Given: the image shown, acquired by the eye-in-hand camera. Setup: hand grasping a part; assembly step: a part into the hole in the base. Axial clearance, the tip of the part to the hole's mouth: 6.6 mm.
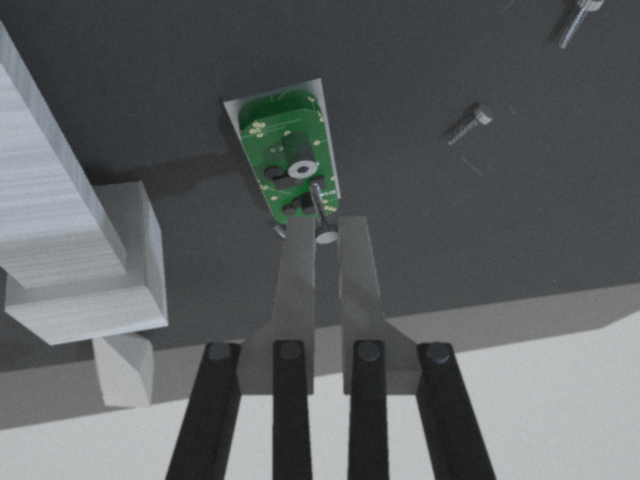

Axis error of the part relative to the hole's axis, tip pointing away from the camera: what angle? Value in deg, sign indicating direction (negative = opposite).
-1
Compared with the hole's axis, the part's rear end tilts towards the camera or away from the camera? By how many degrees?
1° away
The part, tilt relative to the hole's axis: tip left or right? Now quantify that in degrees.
1° left
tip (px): x=314, y=186
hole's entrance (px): x=302, y=169
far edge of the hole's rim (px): x=303, y=173
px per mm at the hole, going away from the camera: 1.8
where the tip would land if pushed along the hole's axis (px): x=309, y=168
